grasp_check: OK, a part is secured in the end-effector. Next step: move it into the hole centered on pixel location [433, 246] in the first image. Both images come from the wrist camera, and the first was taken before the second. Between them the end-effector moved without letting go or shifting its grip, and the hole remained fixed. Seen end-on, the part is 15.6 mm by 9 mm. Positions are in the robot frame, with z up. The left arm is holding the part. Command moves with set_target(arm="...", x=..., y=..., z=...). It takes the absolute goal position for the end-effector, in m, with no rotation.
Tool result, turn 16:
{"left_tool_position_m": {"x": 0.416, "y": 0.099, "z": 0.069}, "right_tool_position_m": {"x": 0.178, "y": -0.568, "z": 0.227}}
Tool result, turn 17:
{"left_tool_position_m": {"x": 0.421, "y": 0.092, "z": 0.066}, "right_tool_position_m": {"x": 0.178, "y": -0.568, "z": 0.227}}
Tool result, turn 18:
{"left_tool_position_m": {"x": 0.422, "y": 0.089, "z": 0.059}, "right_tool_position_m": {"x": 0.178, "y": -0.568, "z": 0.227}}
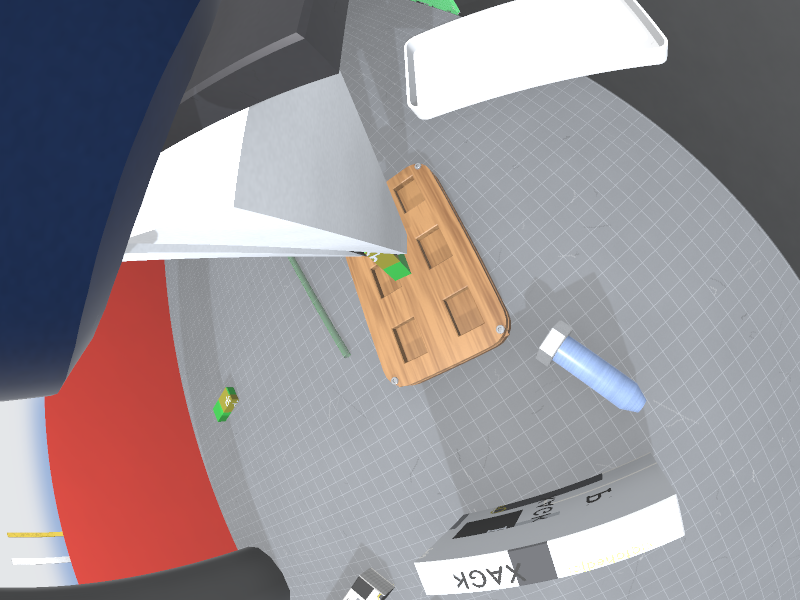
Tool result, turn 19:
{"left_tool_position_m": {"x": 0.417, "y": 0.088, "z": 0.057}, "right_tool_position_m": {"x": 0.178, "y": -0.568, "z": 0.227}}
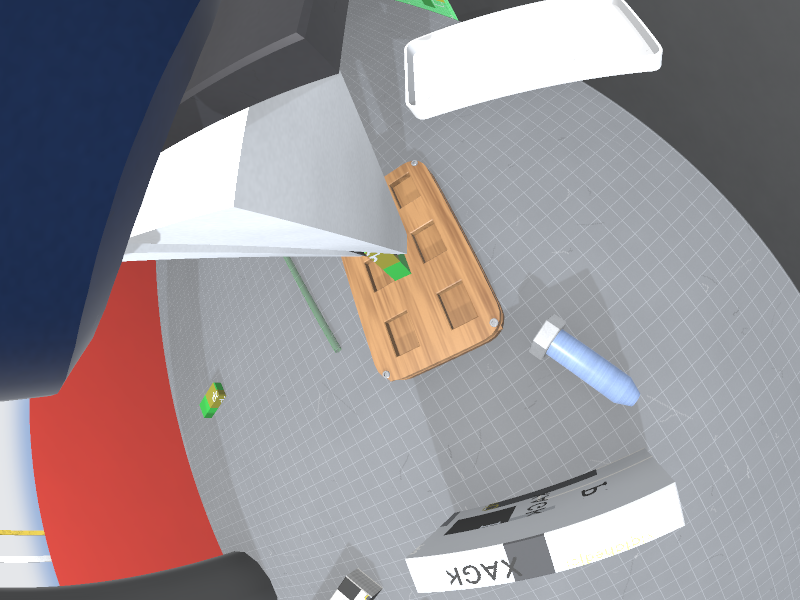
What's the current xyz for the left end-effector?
{"x": 0.417, "y": 0.088, "z": 0.057}

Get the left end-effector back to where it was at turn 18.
set_target(arm="left", x=0.422, y=0.089, z=0.059)

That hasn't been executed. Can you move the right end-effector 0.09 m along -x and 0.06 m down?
set_target(arm="right", x=0.088, y=-0.568, z=0.167)
